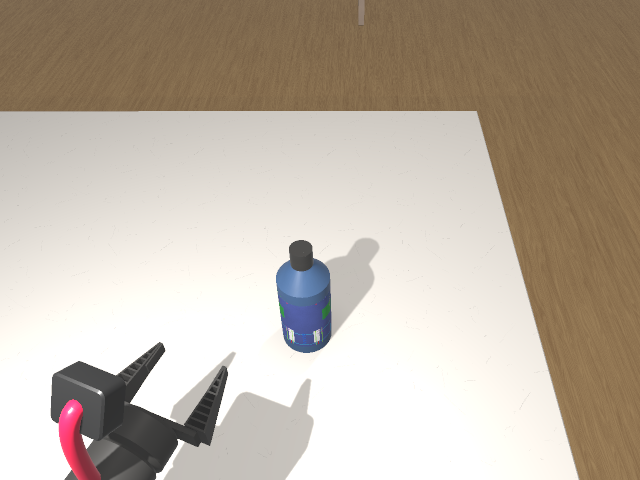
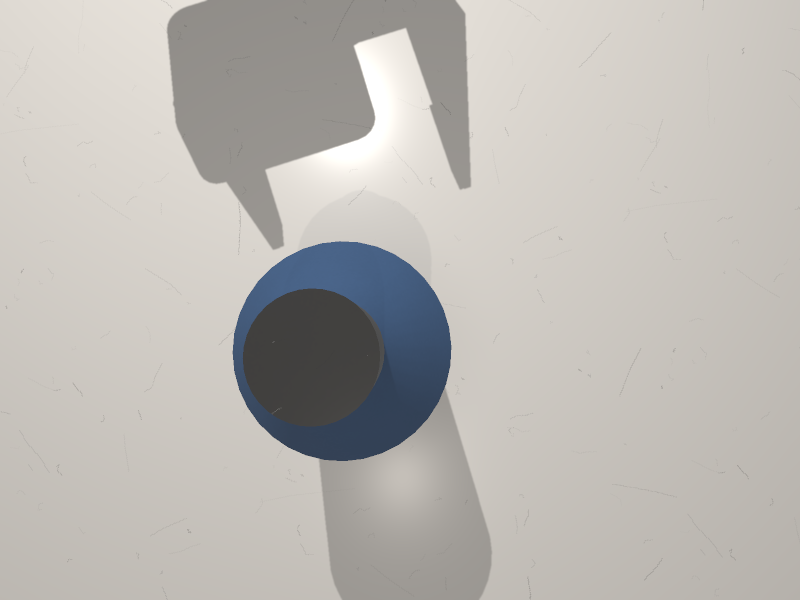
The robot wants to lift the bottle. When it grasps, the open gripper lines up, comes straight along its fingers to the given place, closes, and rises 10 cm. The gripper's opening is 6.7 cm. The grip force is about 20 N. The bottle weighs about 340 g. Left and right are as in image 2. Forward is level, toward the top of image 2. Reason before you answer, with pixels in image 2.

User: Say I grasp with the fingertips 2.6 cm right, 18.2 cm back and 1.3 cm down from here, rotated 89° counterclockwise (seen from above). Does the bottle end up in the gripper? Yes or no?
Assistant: Open fingertips: [261, 200] and [354, 512]
Their height above the table: 16.6 cm
Way in: clear.
The fingers overlap it by 1.3 cm from their tips.
Width at the pads: 2.7 cm
Once gripped, the pads press on it about 5° from head-on.
Weight: about 340 g
Center of mass: [356, 345]
The pads can hold that.
Answer: Yes
